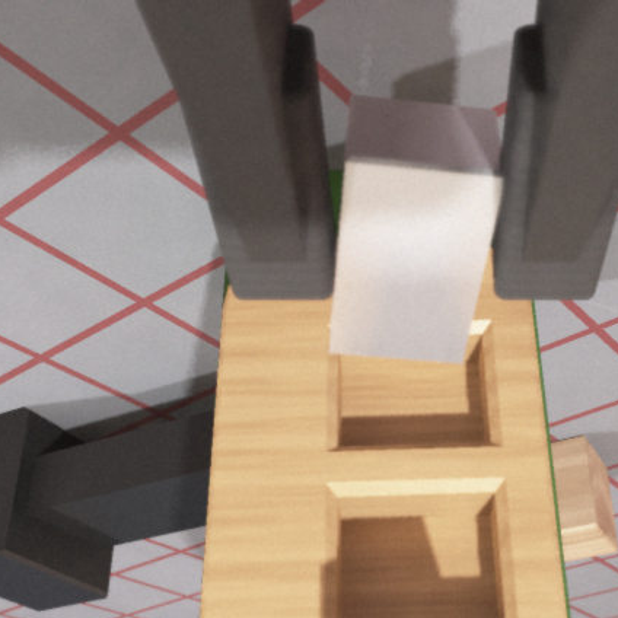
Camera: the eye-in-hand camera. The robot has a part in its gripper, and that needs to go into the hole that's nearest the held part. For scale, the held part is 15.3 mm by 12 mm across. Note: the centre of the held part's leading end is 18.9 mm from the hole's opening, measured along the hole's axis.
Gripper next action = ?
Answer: Tilt the part's tail end 8 degrees left and 14 degrees to the near side, pivoting on its leading end. Move the part 2 mm right and 3 mm to the far side. Then push it straight in.

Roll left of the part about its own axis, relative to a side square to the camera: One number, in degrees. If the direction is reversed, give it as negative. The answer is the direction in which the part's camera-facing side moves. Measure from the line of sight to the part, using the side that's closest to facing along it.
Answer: -6

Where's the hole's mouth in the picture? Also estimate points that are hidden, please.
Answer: (412, 383)

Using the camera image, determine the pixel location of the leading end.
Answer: (395, 325)

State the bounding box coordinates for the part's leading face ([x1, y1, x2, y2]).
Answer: [332, 289, 457, 363]

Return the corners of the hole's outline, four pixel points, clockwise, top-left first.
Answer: (337, 332), (482, 328), (491, 437), (336, 442)

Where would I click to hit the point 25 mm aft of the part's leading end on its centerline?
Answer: (423, 141)

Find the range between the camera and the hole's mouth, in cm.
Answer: 13.4 cm

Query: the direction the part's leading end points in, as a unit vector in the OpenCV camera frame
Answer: [-0.13, 0.68, 0.72]

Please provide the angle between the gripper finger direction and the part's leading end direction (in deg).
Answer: 16 degrees
